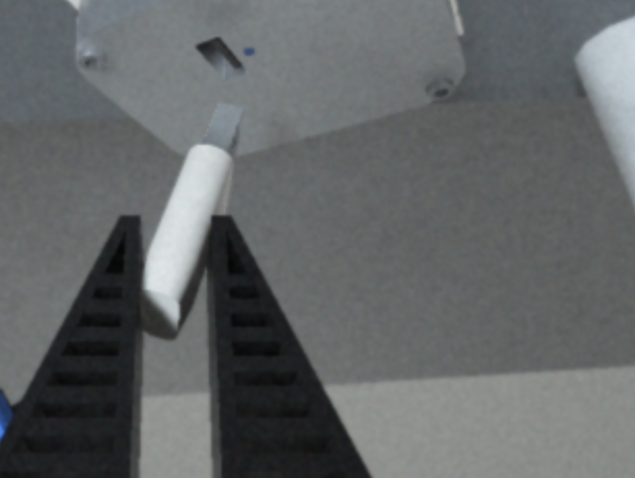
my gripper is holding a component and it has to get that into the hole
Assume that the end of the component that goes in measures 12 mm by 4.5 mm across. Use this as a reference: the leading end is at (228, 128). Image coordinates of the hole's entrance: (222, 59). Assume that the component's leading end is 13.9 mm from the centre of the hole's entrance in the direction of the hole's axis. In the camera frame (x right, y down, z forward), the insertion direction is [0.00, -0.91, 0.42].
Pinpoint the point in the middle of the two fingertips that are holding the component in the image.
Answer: (175, 247)
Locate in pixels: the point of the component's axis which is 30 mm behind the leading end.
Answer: (176, 268)
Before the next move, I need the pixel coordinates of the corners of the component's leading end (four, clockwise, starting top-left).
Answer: (218, 100), (244, 107), (236, 153), (213, 147)
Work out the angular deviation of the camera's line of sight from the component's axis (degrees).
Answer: 48 degrees
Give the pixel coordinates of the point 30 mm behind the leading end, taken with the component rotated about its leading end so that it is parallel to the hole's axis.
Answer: (234, 294)
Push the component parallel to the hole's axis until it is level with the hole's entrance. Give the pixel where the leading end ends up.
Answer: (225, 63)
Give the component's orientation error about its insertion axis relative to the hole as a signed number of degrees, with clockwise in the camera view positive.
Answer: 31°
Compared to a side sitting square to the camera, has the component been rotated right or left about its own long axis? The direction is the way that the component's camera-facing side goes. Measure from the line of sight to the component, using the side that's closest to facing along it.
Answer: left
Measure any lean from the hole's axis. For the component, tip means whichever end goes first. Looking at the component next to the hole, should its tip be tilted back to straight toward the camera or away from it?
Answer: Its tip should be tilted back toward the camera.
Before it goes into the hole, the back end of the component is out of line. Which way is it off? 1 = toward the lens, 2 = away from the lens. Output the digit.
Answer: 1
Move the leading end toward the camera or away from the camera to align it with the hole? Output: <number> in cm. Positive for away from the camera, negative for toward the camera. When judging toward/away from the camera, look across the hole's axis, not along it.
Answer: -0.1
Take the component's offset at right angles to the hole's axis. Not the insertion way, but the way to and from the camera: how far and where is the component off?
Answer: 1 mm too far from the camera
